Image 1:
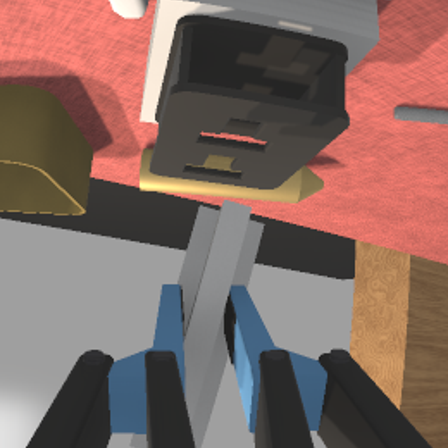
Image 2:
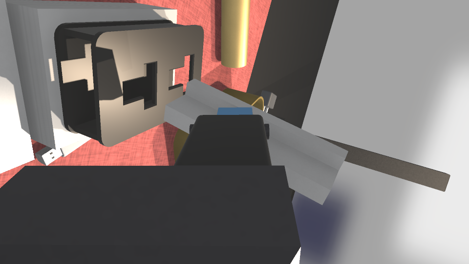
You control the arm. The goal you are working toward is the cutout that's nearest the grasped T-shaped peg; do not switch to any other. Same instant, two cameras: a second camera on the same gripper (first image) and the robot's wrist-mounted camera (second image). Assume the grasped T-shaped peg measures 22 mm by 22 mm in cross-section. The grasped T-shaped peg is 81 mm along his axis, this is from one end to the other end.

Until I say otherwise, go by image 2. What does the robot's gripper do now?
Tilt the grasped T-shaped peg's back end 9° up in the image and 5° closer to the camera, pivoting on its tip. Turn it 6° clockwise, as seen from its back end. Shift the grasped T-shaped peg 2 mm up in the image and 3 mm farther from the camera. Then guide it straight in.

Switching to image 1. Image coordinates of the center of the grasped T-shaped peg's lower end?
x=233, y=211

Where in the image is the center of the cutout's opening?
x=239, y=134

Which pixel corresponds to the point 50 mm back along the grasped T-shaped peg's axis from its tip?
x=190, y=364

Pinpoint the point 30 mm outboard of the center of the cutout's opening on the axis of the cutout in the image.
x=233, y=220

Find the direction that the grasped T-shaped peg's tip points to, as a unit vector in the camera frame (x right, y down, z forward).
[0.28, -0.95, 0.11]

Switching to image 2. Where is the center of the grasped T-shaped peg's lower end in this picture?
x=178, y=104

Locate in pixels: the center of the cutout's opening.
x=141, y=88

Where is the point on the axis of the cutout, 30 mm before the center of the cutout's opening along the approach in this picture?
x=187, y=101

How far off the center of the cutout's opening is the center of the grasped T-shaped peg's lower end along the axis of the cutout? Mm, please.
28 mm

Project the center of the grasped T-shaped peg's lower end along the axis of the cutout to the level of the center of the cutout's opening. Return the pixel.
x=135, y=91

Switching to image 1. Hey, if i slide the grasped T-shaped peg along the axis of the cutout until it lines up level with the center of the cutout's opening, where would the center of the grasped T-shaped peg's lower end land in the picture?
x=239, y=130

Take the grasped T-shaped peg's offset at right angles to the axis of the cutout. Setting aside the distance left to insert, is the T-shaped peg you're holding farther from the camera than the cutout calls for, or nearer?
Nearer

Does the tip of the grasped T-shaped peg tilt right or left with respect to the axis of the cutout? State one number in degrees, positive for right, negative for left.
11

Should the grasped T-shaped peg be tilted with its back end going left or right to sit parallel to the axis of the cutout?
Right
